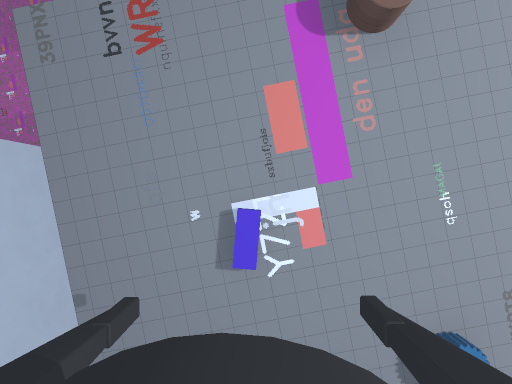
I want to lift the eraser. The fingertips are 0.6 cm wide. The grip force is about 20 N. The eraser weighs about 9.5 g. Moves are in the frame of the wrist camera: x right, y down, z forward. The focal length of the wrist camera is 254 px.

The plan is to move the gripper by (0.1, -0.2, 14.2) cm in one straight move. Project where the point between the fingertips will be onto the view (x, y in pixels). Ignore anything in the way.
(254, 239)

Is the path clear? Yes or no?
No
